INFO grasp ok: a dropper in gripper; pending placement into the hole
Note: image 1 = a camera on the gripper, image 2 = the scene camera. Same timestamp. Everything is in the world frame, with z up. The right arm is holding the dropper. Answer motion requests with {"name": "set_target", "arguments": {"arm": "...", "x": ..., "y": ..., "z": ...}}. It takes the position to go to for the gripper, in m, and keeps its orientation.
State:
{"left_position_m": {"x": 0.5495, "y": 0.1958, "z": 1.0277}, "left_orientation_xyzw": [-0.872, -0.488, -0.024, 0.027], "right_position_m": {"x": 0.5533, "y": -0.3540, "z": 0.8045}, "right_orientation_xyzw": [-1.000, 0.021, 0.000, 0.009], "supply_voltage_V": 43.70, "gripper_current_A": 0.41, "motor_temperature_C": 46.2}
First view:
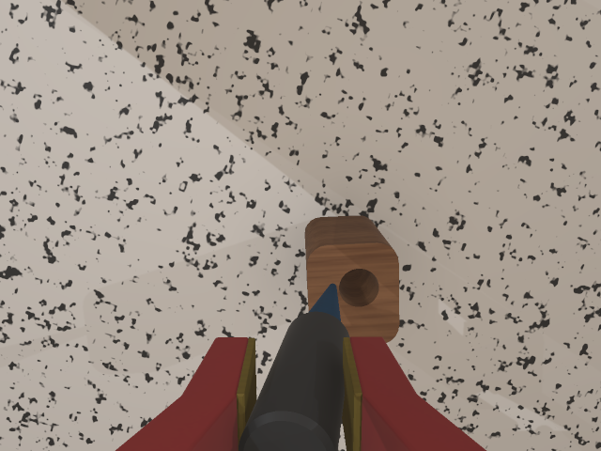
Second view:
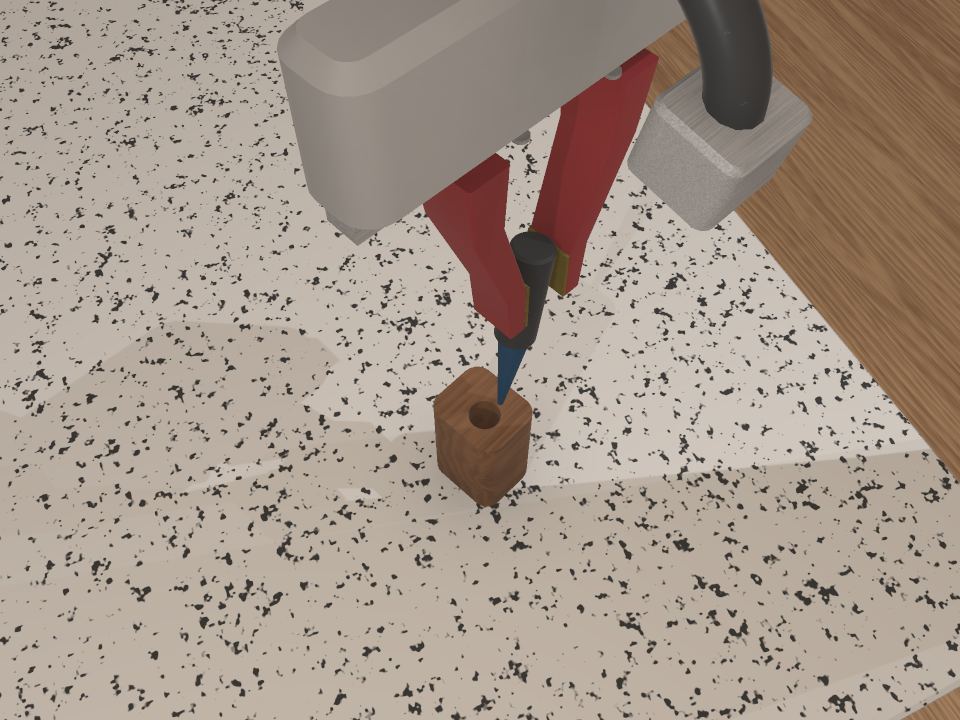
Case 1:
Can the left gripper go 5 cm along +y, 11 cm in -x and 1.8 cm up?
{"name": "set_target", "arguments": {"arm": "left", "x": 0.4395, "y": 0.2458, "z": 1.0457}}
